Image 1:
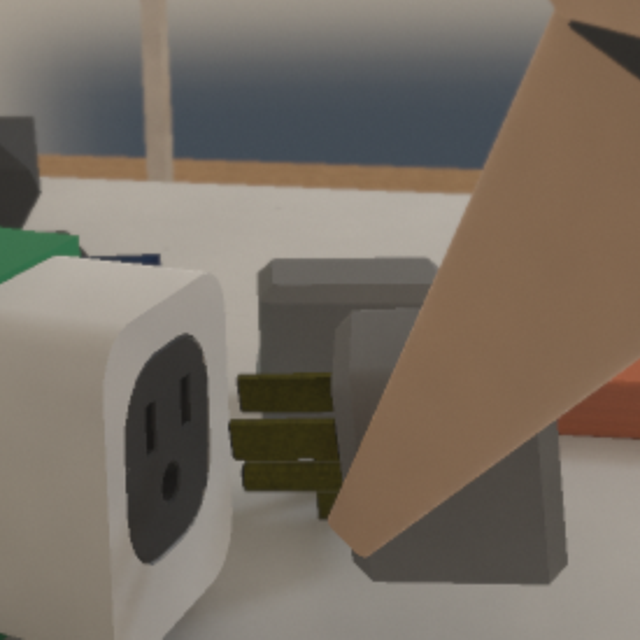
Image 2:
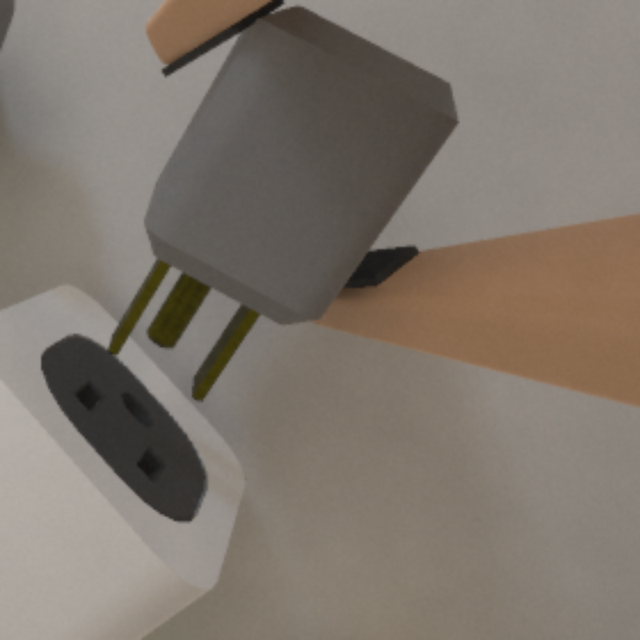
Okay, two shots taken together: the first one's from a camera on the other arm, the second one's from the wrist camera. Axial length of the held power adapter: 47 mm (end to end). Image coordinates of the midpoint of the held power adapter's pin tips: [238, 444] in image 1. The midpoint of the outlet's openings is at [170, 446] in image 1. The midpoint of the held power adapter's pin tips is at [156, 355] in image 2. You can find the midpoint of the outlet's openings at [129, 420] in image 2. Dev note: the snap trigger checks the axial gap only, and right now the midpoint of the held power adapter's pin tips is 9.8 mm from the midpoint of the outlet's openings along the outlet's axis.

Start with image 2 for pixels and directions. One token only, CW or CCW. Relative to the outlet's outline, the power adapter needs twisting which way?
CW
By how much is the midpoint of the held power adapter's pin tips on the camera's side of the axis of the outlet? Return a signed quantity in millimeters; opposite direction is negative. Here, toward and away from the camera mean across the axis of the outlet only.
0.5
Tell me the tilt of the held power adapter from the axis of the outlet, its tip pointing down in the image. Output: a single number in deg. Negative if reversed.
15
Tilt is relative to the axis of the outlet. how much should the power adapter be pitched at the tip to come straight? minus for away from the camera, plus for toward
+5°
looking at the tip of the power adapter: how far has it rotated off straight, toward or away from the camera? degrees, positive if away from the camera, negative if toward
+5°
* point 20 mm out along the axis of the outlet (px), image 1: [290, 468]
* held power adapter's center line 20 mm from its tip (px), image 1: [368, 443]
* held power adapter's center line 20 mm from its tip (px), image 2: [232, 235]
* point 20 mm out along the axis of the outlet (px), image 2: [233, 331]
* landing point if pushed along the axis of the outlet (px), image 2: [108, 398]
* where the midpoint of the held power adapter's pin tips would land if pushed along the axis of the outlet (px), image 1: [181, 434]
